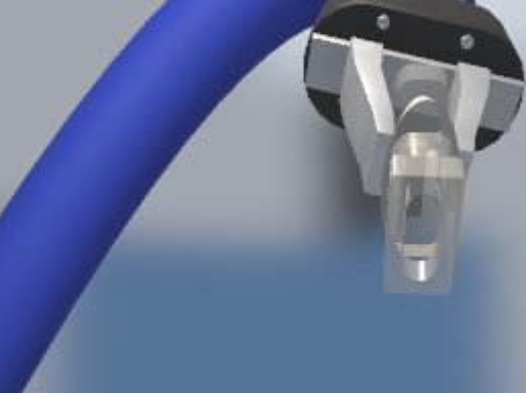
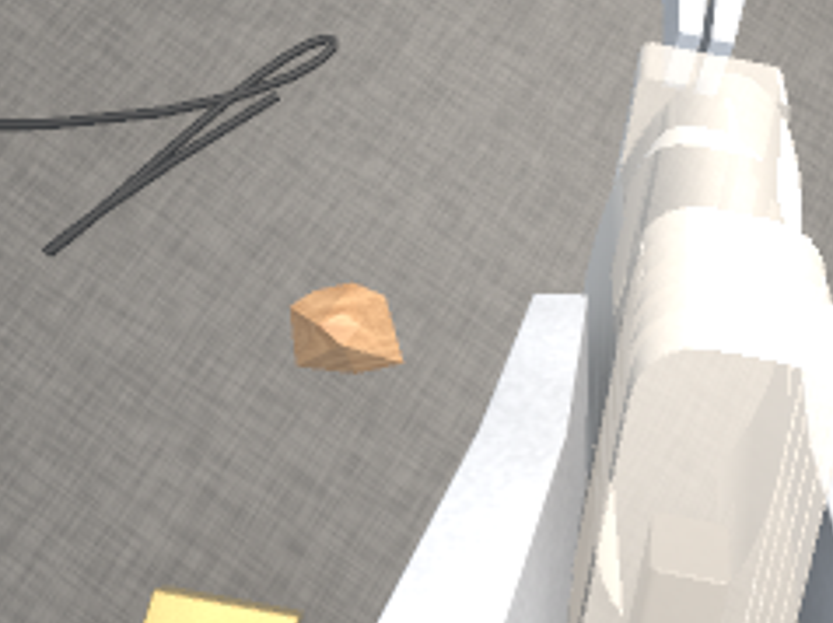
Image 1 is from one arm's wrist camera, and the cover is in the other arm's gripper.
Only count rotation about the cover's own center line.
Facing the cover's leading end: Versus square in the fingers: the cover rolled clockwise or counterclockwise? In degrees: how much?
Counterclockwise, 10 deg
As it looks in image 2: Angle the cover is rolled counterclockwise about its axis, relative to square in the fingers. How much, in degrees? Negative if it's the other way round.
-10
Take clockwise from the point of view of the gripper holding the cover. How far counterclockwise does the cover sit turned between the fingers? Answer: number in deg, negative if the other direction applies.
-10
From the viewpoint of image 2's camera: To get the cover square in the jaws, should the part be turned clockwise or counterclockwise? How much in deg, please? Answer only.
Counterclockwise, 10 deg
